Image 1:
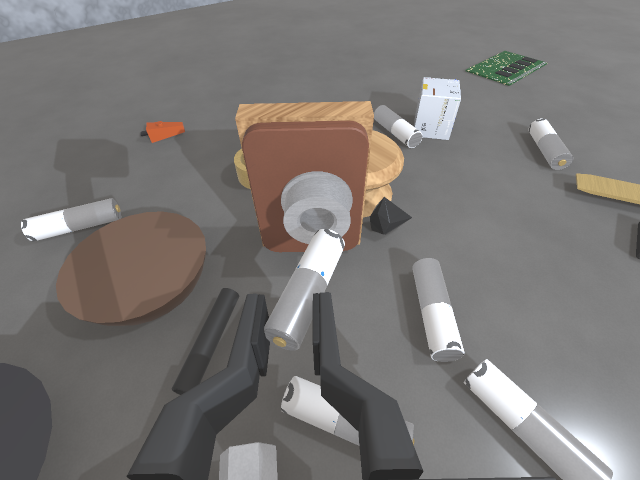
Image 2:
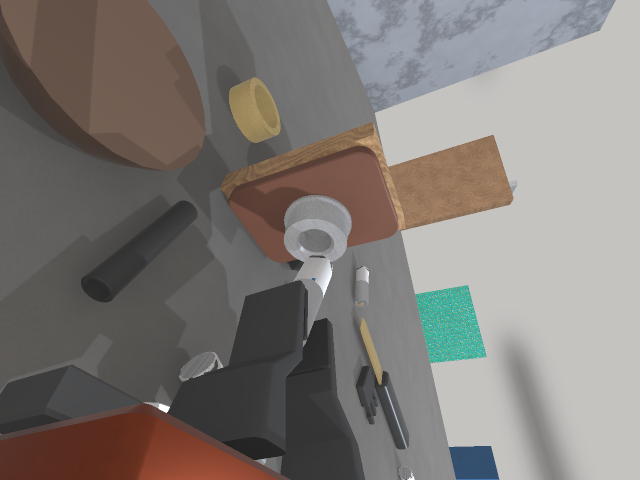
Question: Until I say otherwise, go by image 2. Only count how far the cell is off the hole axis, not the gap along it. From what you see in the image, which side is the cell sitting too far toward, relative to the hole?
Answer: The right
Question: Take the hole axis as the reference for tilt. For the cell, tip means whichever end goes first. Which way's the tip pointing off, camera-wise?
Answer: Away from the camera.
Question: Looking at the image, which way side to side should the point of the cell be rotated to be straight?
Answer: Left
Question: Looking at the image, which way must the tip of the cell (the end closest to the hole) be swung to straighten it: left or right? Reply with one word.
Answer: left
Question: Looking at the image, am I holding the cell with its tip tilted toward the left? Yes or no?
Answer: No
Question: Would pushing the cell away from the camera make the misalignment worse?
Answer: Yes
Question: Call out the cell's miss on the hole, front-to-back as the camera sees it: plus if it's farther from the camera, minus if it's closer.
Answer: +5 mm
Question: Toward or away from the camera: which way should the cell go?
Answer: Toward the camera
